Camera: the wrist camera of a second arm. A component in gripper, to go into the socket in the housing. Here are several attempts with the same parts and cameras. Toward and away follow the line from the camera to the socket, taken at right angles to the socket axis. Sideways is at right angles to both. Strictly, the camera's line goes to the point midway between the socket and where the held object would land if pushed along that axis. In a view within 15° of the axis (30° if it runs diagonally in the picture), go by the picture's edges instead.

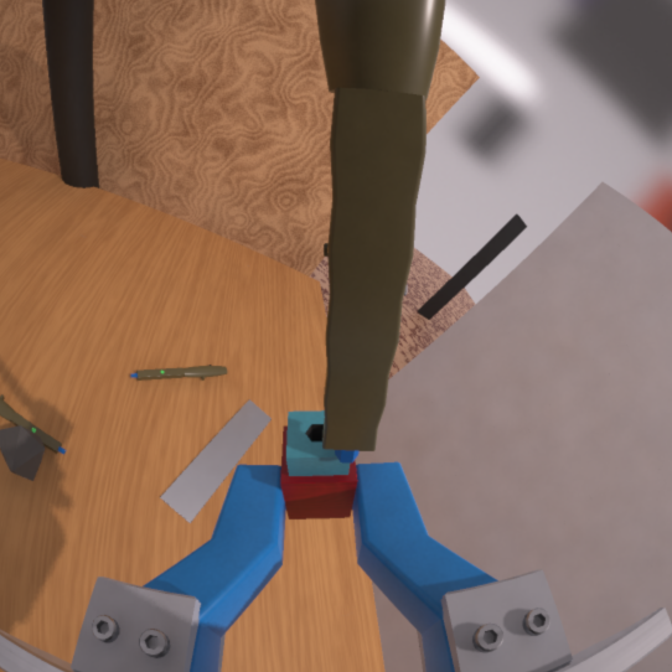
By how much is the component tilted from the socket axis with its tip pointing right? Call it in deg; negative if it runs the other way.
-1
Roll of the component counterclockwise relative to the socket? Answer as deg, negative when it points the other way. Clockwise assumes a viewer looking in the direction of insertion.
-6
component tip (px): (346, 454)
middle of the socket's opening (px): (317, 432)
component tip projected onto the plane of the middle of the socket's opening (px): (346, 455)

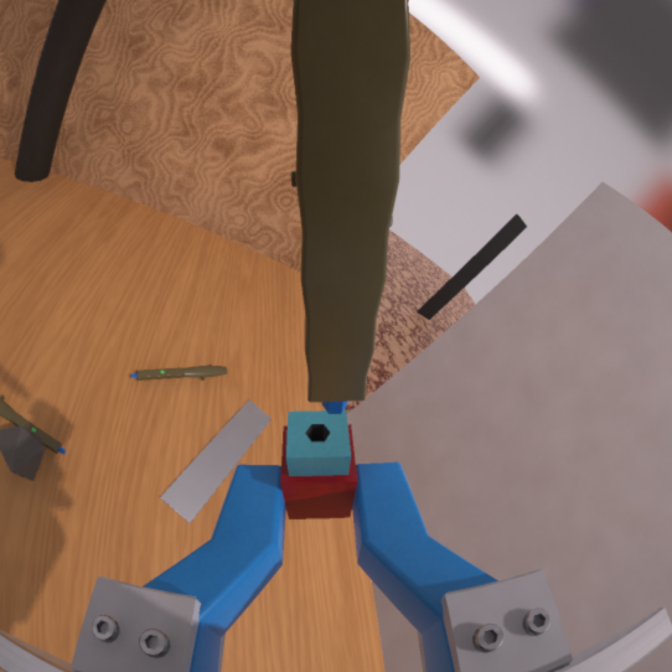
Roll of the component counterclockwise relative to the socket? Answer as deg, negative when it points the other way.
0
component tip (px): (334, 405)
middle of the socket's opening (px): (317, 432)
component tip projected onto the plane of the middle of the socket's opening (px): (333, 436)

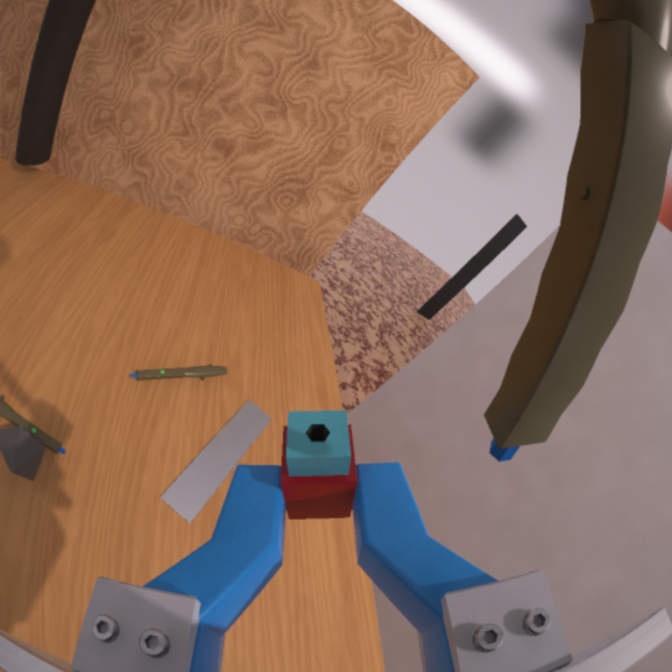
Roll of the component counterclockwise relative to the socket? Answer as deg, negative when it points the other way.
0
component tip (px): (500, 451)
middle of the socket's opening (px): (317, 432)
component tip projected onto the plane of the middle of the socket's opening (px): (472, 489)

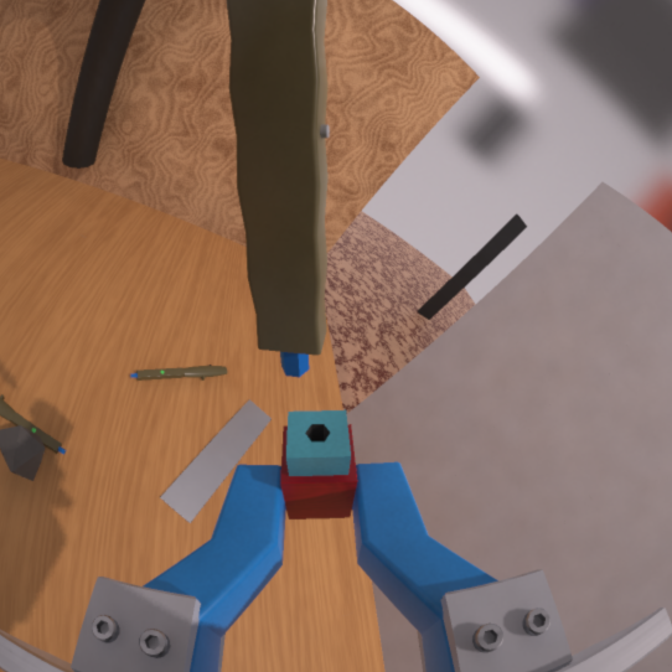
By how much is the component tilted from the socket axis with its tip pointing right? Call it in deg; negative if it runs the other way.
0
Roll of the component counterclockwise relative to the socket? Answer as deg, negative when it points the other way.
-11
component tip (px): (295, 368)
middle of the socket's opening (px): (317, 432)
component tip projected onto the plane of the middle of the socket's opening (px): (300, 436)

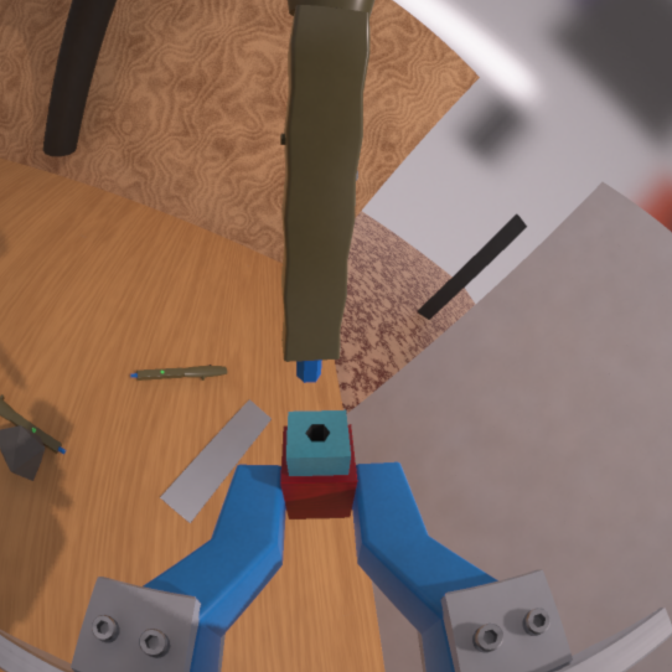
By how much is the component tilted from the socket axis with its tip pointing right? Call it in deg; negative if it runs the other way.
-4
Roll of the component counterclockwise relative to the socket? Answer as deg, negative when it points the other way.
7
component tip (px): (308, 375)
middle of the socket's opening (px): (317, 432)
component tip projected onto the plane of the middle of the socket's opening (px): (310, 419)

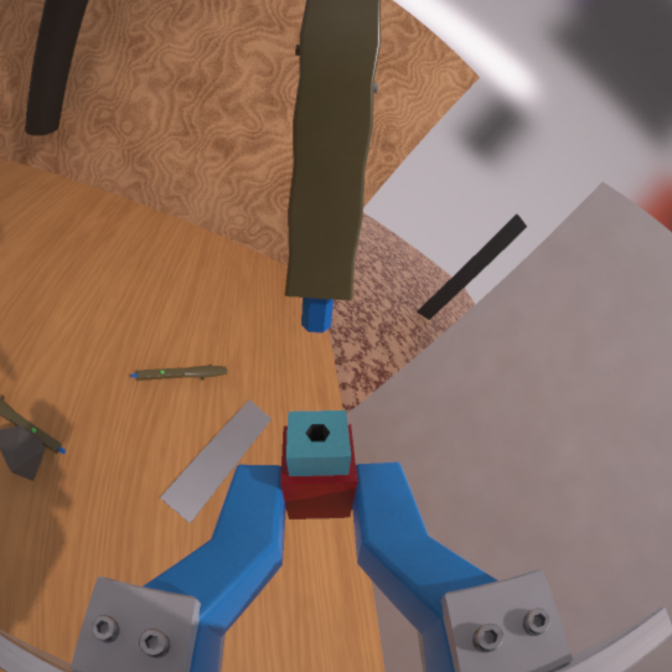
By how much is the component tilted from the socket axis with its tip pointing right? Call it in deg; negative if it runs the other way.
-5
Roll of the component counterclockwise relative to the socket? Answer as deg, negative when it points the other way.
-2
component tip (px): (315, 326)
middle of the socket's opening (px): (317, 432)
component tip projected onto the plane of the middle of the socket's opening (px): (317, 427)

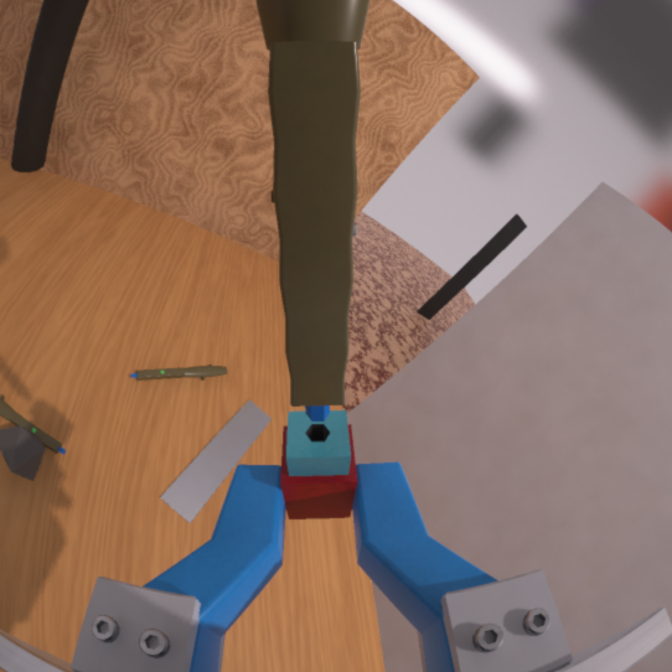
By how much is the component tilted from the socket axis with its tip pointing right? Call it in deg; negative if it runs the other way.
0
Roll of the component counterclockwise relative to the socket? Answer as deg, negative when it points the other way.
0
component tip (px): (317, 413)
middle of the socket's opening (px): (317, 432)
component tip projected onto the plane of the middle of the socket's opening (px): (317, 432)
